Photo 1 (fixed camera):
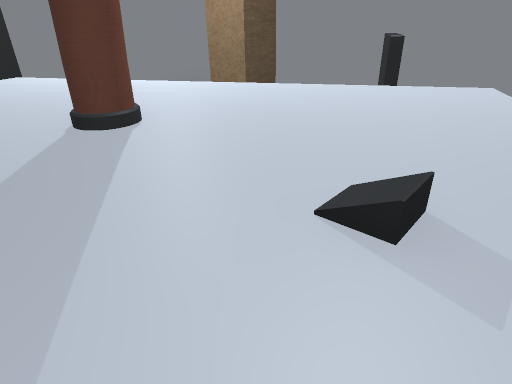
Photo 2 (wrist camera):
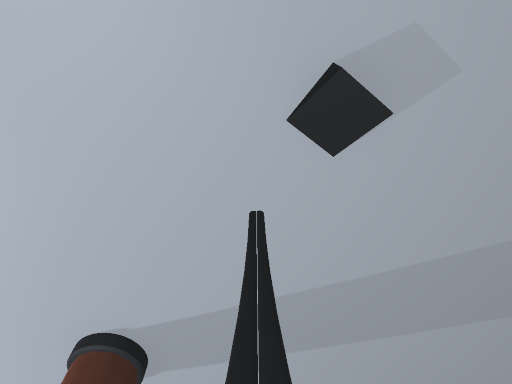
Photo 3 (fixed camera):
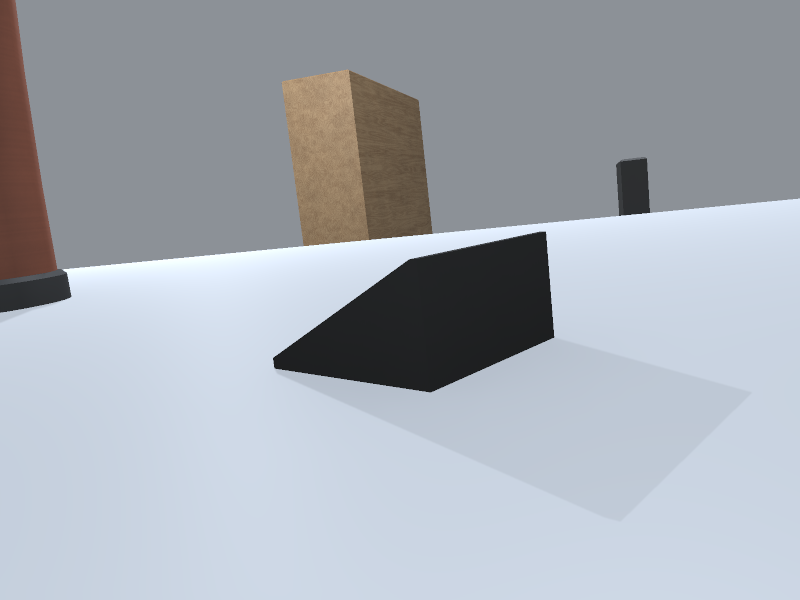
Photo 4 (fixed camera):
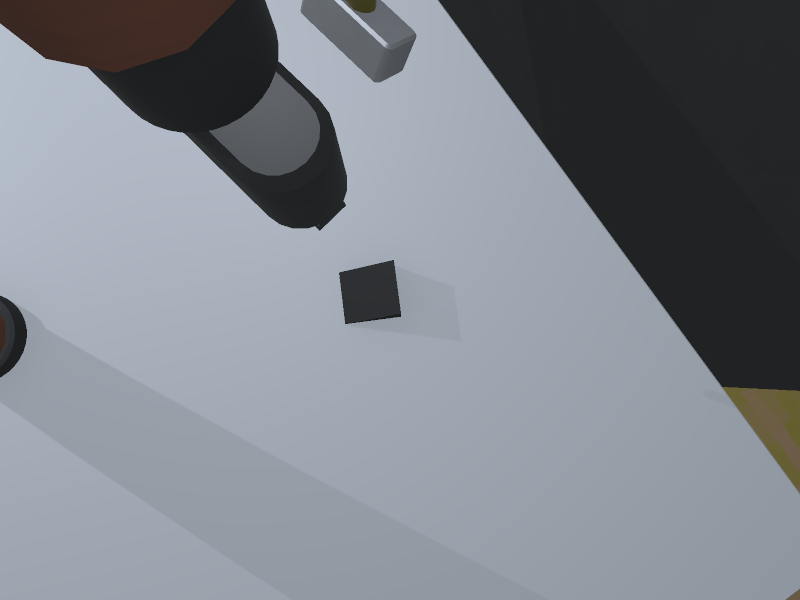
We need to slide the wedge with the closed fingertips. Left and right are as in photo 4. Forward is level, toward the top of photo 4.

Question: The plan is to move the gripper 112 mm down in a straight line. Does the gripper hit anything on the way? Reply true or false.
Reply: false
